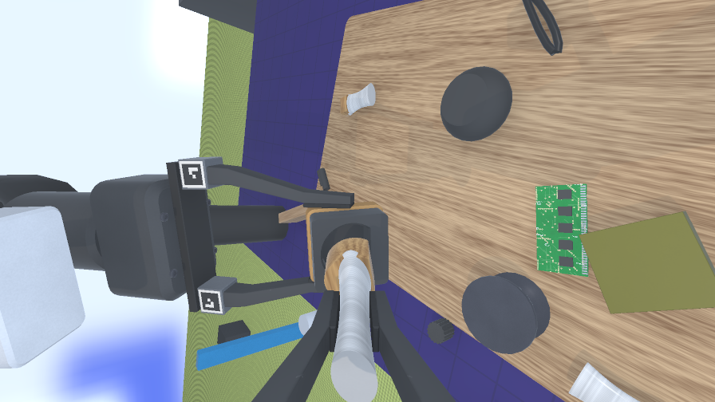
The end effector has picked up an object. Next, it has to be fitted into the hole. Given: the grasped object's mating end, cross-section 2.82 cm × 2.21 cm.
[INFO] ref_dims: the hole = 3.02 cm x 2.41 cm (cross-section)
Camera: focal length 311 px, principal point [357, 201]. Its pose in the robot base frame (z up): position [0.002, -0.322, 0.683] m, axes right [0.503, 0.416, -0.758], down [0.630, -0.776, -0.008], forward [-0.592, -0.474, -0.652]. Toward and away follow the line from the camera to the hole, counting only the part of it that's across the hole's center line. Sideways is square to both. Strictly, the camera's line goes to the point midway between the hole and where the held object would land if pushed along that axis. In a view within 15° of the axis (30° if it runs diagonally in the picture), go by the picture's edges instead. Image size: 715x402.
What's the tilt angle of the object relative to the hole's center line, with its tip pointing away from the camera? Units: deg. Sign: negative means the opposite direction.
-11

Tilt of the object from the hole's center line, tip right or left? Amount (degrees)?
19 degrees right

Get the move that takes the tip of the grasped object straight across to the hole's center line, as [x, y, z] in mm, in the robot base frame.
[-0.8, 1.0, 0.6]

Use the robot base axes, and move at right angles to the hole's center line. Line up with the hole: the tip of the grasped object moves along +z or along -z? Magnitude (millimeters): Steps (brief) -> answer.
Move right ≈ 0.2 mm, along [0.08, 0.69, -0.72]
Move farther from the camera ≈ -1.5 mm, along [0.59, -0.61, -0.53]
z: 0.2 × -0.72 + -1.5 × -0.53 = 0.7 mm
Answer: 0.7 mm +z

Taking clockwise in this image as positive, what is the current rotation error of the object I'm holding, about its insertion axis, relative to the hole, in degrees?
-9°

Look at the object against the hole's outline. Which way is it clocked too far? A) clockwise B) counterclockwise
B

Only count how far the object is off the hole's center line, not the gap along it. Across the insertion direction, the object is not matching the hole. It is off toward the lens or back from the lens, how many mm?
Back from the lens, 1.5 mm.

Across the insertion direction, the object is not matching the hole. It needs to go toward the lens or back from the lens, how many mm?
Toward the lens, 1.5 mm.

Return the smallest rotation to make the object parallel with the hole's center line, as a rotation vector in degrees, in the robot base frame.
[-12, 4, 17]
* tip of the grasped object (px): [355, 259]
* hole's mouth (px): [352, 253]
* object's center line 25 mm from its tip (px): [354, 298]
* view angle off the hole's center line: 24 degrees
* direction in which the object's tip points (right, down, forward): [0.00, -0.50, 0.87]
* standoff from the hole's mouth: 5.0 mm
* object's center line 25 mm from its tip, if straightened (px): [367, 282]
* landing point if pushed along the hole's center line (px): [353, 255]
